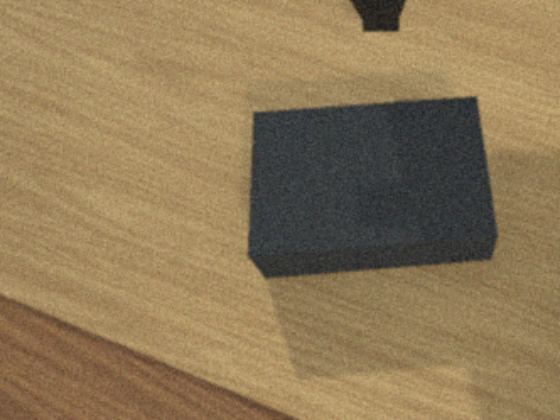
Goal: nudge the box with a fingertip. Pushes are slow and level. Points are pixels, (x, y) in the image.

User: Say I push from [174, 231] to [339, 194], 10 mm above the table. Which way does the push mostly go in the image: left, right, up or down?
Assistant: right

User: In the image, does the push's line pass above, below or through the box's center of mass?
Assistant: Through it

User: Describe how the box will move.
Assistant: It slides along with almost no turn.
